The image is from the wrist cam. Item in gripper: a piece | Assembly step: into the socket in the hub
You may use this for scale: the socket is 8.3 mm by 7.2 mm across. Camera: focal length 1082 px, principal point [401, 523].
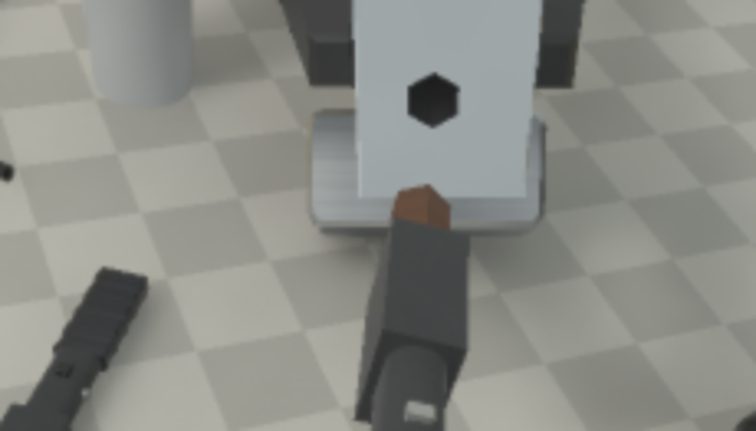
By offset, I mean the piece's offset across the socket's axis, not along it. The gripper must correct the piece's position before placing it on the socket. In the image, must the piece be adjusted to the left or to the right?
To the right
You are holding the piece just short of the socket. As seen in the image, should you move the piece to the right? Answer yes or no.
Yes
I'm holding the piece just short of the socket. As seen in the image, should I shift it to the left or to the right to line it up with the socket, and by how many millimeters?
To the right, 2 mm
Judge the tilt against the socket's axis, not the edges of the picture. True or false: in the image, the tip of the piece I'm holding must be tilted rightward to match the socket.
False
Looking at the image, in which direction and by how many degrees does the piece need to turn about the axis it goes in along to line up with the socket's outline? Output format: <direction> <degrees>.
counterclockwise 15
